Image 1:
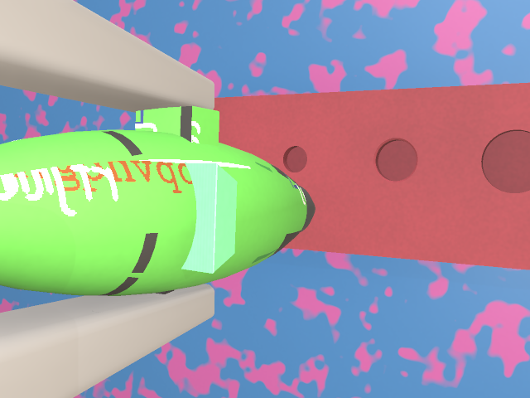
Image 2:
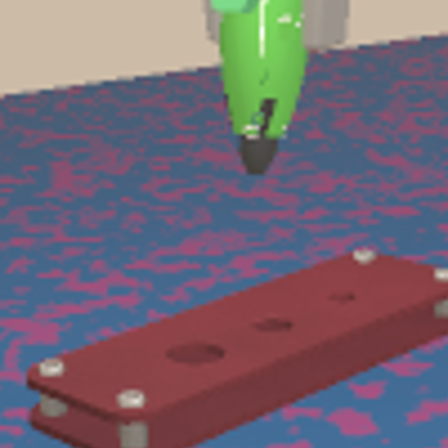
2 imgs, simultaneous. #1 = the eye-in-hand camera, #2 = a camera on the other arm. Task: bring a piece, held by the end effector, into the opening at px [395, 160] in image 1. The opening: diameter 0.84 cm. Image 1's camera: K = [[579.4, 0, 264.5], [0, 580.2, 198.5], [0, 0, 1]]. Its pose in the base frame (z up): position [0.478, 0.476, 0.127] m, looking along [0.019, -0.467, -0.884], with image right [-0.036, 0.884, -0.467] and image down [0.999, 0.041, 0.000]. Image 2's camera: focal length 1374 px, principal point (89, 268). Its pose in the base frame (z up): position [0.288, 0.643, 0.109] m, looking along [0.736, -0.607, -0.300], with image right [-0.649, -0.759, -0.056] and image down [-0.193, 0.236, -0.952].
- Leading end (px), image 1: (305, 208)
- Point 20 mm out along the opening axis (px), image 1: (364, 153)
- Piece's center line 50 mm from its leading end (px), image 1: (26, 214)
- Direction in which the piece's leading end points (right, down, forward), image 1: [0.57, 0.00, 0.82]
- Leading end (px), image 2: (256, 173)
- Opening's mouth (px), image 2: (272, 323)
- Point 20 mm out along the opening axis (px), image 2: (270, 231)
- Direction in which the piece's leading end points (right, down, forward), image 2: [-0.04, 0.97, 0.22]
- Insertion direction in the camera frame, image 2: [0.06, 0.95, 0.30]
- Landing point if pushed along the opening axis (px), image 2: (258, 306)
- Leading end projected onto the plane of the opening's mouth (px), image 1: (362, 206)
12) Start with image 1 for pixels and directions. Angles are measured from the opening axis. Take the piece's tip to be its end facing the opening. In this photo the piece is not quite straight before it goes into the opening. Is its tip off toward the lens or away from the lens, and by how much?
Toward the lens, 7°
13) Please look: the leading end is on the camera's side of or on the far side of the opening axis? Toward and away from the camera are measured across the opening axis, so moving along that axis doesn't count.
Far side
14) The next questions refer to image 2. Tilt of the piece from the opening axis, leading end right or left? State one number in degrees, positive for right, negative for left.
-5
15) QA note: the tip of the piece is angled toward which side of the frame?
Left
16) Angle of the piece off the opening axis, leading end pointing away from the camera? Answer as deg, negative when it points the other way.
-5
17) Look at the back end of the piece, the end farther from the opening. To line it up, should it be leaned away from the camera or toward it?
Toward it
